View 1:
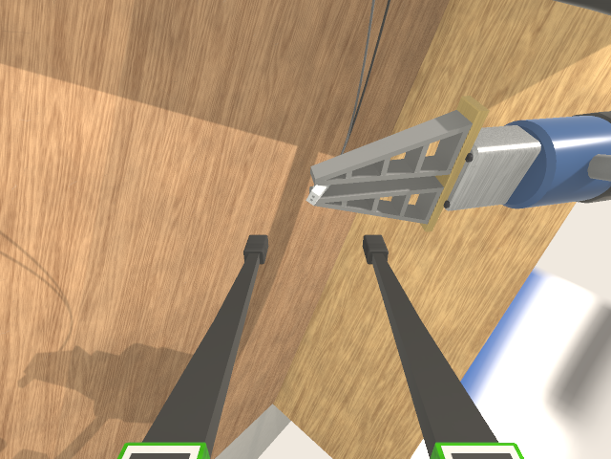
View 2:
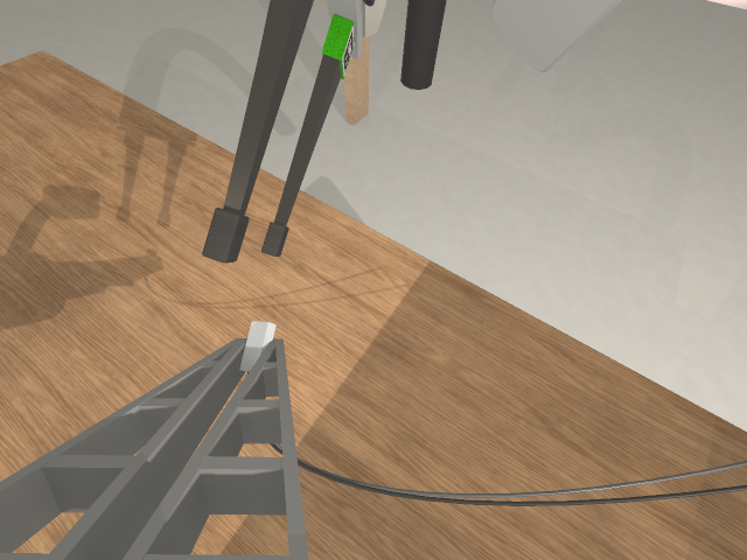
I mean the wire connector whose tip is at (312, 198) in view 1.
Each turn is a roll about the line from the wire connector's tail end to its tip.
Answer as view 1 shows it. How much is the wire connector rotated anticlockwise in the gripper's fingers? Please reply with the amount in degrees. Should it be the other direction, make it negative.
-20
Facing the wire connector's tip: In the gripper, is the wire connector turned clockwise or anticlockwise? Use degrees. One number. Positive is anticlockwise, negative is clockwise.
-20
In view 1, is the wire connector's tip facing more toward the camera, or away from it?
toward
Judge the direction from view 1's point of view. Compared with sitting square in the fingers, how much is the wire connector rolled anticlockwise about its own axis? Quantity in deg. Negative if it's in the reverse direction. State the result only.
-20
